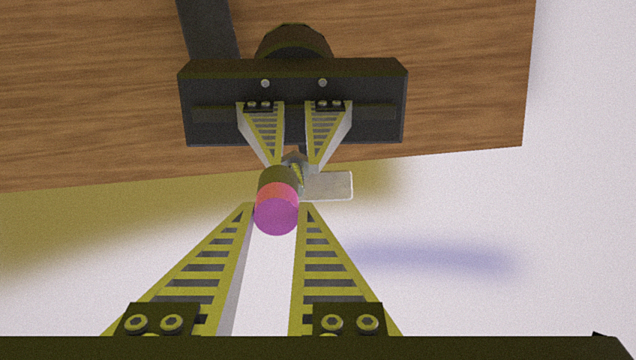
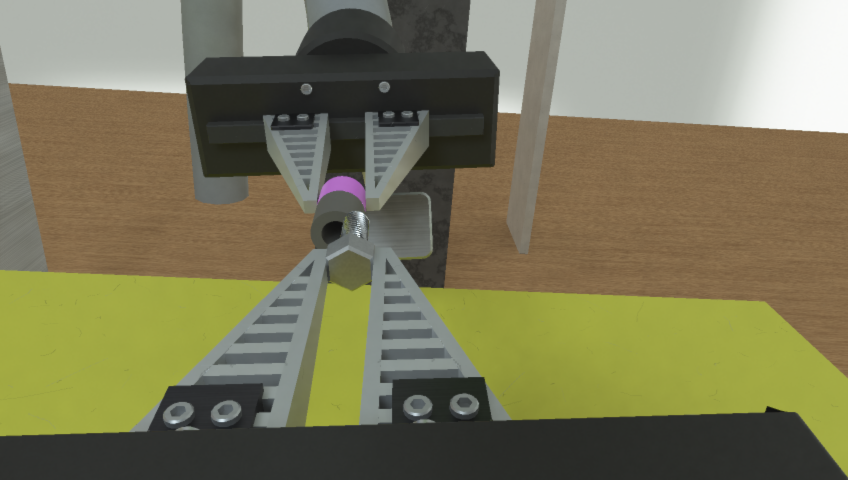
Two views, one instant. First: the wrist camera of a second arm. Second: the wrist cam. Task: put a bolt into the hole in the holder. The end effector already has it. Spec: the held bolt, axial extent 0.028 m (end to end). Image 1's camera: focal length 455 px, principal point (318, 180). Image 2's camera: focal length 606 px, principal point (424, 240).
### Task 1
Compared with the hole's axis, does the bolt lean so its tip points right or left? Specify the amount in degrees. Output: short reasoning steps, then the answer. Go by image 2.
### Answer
Tip at (356, 221)
20 mm back along its center line: (352, 255)
If it were straight, that would be at (352, 255)
The difference has a component of 0.0 px right
At about 3.67 px/mm, that's 0.0 / 3.67 = 0.0 mm
Its rear end leans asin(0.0 / 20) = 0° that way
So: 0°

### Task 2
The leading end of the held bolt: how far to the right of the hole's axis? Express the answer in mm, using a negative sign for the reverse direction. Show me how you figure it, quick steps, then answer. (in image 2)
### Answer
Tip at (356, 221), hole at (336, 234)
Gap along the axis ≈ 1.7 mm
Pushed straight in, it lands at (356, 219)
Its miss has a component of 17.7 px right
Scale that way ≈ 3.28 px/mm
Offset = 17.7 / 3.28 = 5.4 mm
So: 5.4

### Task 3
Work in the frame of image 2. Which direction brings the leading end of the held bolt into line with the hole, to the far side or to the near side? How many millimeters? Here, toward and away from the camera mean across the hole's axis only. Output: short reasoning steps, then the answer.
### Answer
Tip at (356, 221), hole at (336, 234)
Gap along the axis ≈ 1.7 mm
Pushed straight in, it lands at (356, 219)
Its miss has a component of 18.1 px to the near side
Scale that way ≈ 2.87 px/mm
Offset = 18.1 / 2.87 = 6.3 mm
So: Far side, 6.3 mm
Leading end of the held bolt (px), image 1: (294, 191)
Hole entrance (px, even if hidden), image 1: (278, 182)
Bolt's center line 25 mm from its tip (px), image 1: (294, 165)
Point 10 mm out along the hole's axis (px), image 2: (333, 250)
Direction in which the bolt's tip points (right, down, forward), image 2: [-0.04, -0.49, 0.87]
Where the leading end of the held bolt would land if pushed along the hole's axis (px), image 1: (294, 193)

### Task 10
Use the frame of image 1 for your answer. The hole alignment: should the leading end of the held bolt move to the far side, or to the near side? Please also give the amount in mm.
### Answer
Near side, 4.7 mm

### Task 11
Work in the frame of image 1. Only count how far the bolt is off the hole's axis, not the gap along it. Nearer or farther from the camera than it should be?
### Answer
farther
